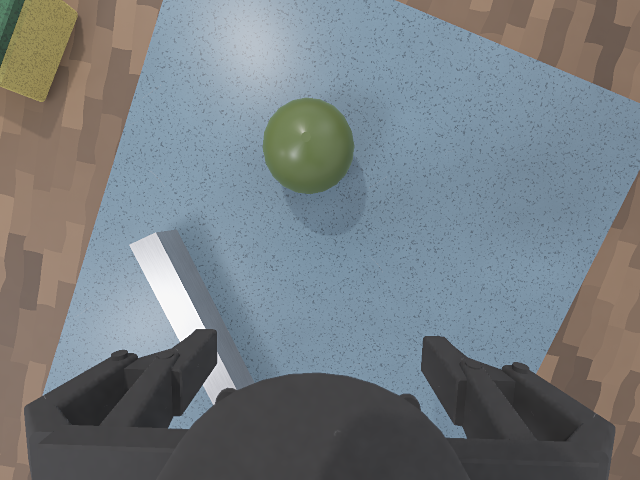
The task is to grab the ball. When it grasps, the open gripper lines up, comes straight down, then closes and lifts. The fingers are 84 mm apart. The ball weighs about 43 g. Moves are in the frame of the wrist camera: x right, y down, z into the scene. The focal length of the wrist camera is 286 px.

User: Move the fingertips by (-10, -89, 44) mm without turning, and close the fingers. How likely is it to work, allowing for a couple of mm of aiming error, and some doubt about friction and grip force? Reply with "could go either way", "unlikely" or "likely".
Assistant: likely

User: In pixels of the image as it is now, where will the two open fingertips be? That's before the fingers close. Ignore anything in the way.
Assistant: (227, 161) and (376, 165)

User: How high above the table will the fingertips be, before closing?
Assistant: 29 mm
